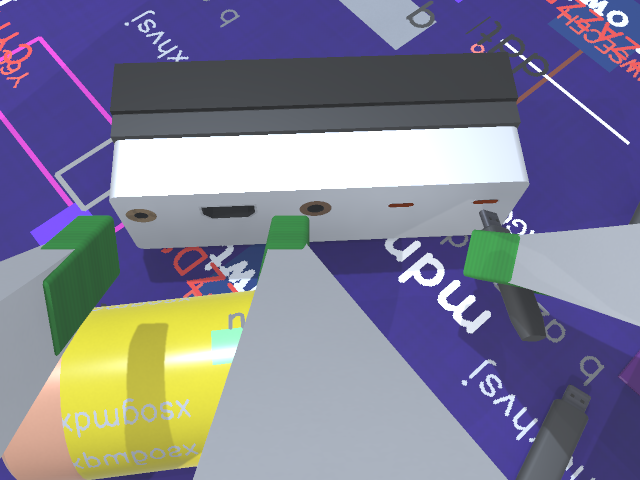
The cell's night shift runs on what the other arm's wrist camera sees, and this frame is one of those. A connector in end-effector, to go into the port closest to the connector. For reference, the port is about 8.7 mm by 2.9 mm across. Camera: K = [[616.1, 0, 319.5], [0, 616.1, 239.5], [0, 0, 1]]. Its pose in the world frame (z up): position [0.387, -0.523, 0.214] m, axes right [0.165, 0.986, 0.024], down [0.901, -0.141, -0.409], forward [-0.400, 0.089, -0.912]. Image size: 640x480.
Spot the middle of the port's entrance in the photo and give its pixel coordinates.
(485, 201)
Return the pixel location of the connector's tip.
(487, 212)
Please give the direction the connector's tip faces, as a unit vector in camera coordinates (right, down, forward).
[-0.19, -0.87, 0.46]
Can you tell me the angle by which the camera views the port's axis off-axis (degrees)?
64°
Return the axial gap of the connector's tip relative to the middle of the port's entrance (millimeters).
4.3 mm
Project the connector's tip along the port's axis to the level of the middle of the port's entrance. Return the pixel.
(485, 201)
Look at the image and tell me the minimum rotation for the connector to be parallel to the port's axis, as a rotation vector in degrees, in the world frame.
[0, 4, -8]
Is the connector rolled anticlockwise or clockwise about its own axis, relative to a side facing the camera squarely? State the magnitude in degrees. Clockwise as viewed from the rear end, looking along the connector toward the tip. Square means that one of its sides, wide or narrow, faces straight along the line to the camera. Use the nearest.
Anticlockwise, 30°
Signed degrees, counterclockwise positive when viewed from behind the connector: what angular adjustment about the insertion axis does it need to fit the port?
+36
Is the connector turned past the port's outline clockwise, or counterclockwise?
clockwise
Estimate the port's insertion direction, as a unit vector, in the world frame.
[-0.99, 0.11, 0.00]
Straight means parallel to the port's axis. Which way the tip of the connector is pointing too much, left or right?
It points too much to the left.
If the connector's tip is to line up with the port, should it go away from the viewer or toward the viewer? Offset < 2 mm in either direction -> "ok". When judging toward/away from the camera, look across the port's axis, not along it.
ok
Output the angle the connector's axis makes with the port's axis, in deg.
8°
